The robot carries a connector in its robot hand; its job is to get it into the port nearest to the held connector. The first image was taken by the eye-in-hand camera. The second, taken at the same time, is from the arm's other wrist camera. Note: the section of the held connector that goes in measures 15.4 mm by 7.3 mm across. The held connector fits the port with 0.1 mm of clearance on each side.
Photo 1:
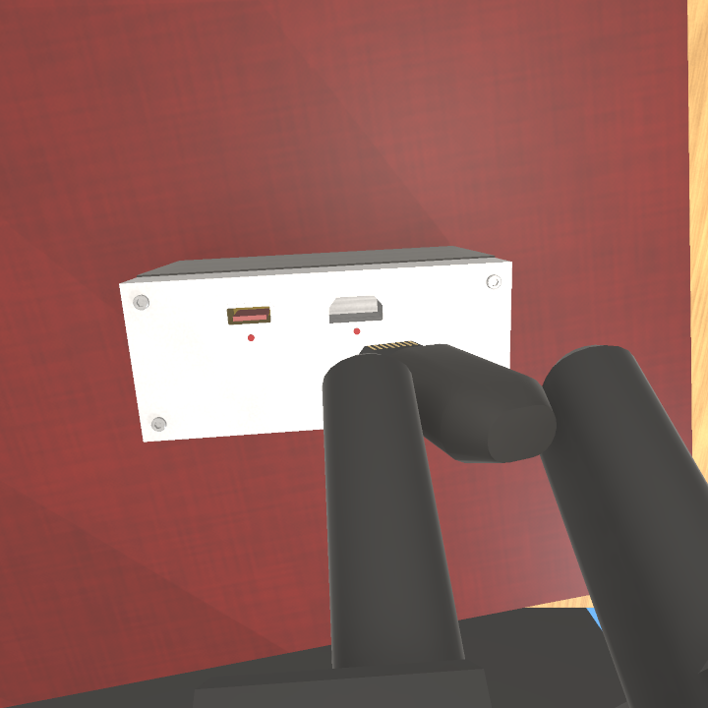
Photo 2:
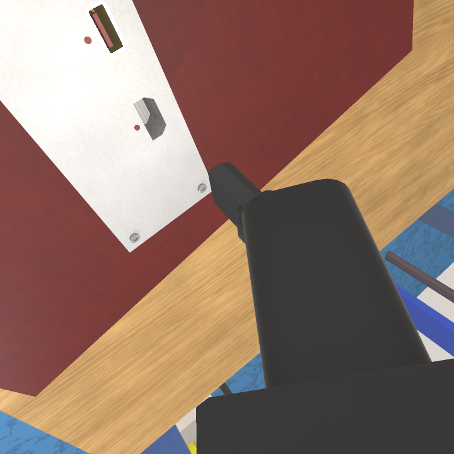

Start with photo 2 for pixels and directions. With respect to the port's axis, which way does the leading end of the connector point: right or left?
Left

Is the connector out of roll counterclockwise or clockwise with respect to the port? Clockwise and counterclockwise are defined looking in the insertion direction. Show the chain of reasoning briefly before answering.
Across its leading end, its midline runs from [210, 187] to [230, 173]
Matched to the port, that would run from [210, 188] to [230, 173]
So it's rolled about 2° clockwise
Final answer: Clockwise

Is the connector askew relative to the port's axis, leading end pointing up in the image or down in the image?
Up

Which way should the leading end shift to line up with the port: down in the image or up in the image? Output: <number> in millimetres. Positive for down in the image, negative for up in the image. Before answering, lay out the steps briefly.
Leading end at [220, 180], port at [151, 117]
Gap along the axis ≈ 46.3 mm
Pushed straight in, it lands at [149, 129]
Its miss has a component of 10.7 px down in the image
Scale that way ≈ 2.69 px/mm
Offset = 10.7 / 2.69 = 4.0 mm
Final answer: -4.0
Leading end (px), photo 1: [387, 359]
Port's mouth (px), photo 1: [355, 309]
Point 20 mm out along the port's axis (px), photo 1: [361, 322]
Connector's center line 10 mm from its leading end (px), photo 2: [243, 203]
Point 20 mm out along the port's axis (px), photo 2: [178, 135]
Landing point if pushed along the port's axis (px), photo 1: [367, 318]

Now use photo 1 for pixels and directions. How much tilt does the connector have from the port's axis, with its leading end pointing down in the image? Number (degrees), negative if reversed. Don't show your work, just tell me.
0
